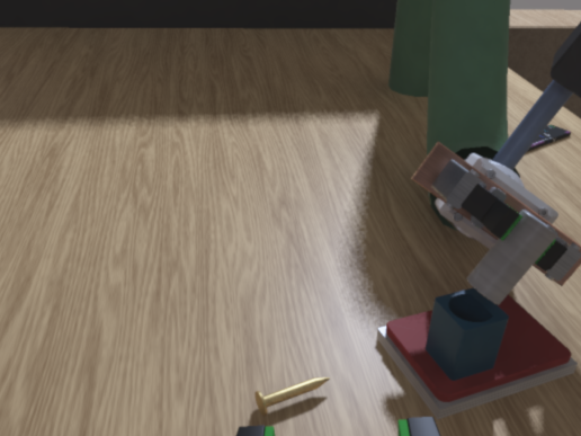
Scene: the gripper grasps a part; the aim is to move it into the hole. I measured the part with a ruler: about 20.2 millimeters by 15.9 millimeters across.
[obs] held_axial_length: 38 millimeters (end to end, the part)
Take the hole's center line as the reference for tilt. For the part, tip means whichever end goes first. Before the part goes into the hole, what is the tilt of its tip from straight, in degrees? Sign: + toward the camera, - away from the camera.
+26°
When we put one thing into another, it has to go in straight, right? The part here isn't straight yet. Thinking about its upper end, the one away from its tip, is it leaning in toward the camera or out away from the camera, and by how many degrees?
Out away from the camera, 26 degrees.
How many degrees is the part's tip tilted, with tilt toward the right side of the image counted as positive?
-24°
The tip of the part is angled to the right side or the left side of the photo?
It is angled to the left side.
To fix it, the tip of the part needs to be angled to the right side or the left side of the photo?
It needs to be angled to the right side.
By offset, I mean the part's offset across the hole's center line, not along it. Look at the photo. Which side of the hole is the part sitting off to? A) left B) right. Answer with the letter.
B
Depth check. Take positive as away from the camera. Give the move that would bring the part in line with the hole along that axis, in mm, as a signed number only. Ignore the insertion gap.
-4
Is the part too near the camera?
No
